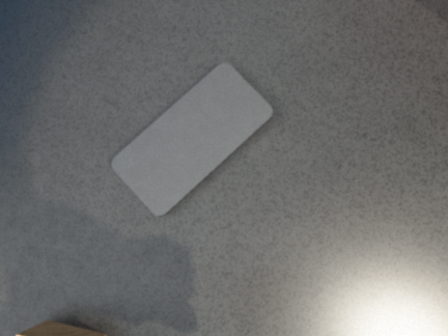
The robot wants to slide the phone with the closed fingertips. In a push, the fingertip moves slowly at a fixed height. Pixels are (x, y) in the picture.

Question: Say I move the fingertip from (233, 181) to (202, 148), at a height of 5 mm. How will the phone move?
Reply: It slides along with almost no turn.
